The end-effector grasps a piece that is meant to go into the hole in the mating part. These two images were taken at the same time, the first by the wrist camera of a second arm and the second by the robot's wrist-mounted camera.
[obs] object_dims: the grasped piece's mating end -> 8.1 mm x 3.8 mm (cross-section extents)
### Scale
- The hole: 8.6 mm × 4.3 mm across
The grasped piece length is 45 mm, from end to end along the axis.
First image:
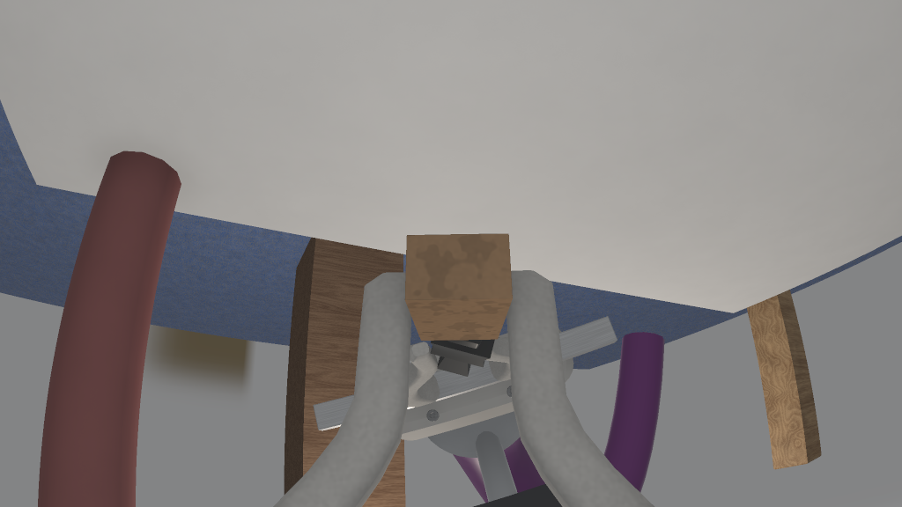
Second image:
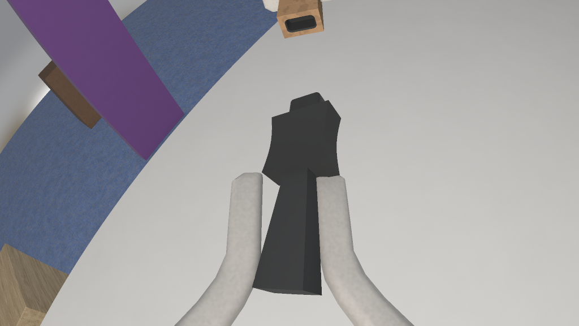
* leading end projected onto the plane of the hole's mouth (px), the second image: (308, 32)
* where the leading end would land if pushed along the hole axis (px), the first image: (467, 295)
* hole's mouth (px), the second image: (300, 23)
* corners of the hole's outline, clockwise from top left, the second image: (285, 21), (312, 15), (315, 26), (289, 32)
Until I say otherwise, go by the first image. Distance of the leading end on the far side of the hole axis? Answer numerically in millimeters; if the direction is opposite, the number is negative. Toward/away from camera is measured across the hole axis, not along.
3.7
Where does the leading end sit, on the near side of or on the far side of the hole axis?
far side
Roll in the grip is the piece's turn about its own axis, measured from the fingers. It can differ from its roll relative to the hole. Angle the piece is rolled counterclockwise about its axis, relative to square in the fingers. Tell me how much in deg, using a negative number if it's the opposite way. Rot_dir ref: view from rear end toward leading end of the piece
31
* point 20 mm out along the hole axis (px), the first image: (459, 339)
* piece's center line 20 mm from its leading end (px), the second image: (300, 171)
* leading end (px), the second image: (307, 100)
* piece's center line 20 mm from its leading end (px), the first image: (459, 348)
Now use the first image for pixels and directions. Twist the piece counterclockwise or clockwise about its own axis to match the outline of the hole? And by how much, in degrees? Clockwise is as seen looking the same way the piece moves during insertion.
15° clockwise
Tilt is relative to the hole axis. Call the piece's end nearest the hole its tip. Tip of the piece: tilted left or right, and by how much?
Right by 4°
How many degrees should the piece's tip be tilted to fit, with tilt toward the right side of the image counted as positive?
-4°
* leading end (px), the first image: (465, 333)
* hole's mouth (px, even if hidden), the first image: (459, 315)
